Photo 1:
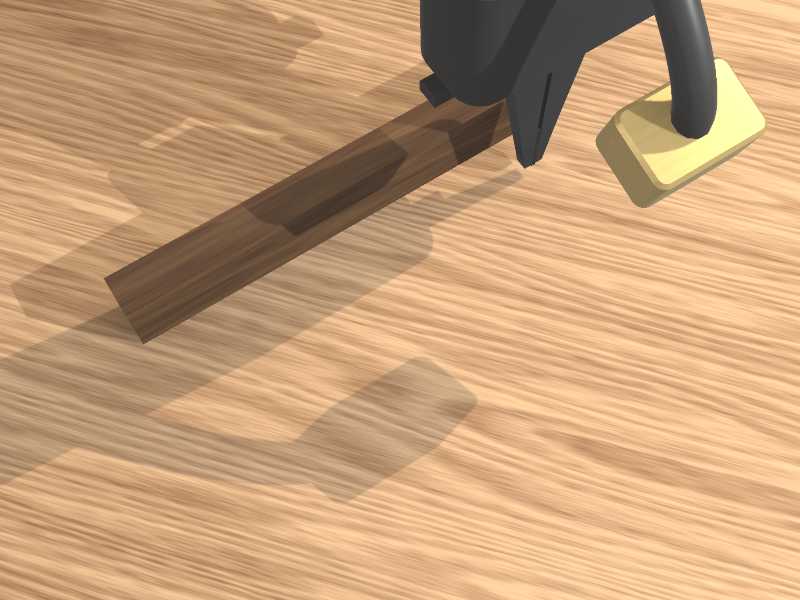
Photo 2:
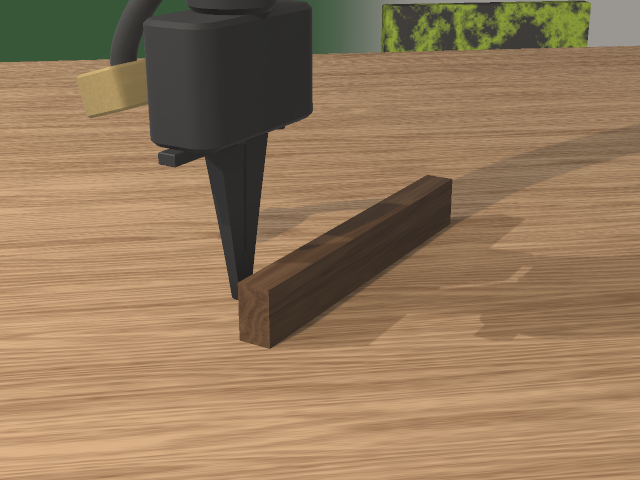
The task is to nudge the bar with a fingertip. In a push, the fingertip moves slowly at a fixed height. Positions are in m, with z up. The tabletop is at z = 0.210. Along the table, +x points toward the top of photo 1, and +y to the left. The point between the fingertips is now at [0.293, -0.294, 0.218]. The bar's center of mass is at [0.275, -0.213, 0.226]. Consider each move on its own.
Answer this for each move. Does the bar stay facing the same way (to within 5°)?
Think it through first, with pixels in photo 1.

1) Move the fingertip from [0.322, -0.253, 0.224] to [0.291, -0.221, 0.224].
Center of mass: [345, 188]
Path: [436, 99] to [364, 159]
Looking along the push, its line passes 0.006 m right of the center of mass.
The fingertip meets that side 78° from head-on, so it slides along it, and the force ends up near the center of mass.
Answer: Yes

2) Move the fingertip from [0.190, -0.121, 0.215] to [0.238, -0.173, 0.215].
Center of mass: [345, 188]
Path: [119, 384] to [251, 277]
The line of the push goes through the center of mass.
That leaves almost no lever to turn it.
Answer: Yes
